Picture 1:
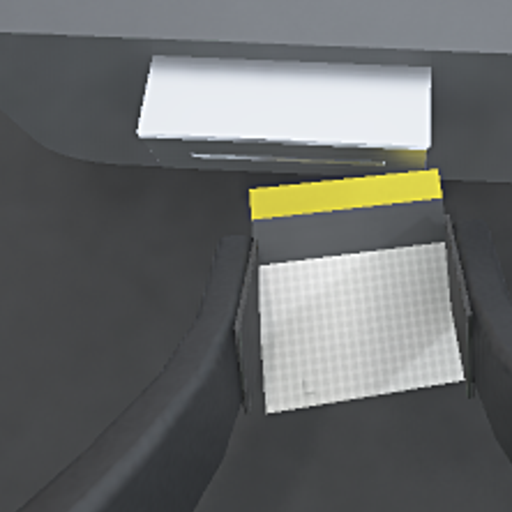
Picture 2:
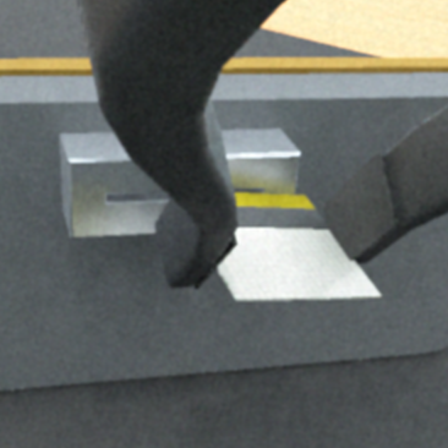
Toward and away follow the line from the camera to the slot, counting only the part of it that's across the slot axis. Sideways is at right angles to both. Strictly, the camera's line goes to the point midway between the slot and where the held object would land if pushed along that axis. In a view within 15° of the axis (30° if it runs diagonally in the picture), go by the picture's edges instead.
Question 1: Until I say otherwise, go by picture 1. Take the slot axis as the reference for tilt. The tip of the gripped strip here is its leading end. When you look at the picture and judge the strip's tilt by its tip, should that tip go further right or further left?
The tip should go further right.
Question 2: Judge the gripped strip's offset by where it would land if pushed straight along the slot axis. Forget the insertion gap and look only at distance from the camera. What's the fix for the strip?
Move it away from the camera.
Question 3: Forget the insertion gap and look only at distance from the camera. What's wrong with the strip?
Too close to the camera.
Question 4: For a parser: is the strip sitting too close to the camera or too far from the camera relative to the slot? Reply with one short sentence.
It is too close to the camera.
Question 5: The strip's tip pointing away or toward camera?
toward
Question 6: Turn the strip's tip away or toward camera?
away
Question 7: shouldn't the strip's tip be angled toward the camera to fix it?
no
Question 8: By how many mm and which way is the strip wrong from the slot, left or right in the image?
8 mm right
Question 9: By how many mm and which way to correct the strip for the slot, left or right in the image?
8 mm left
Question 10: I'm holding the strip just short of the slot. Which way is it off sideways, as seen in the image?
Right.
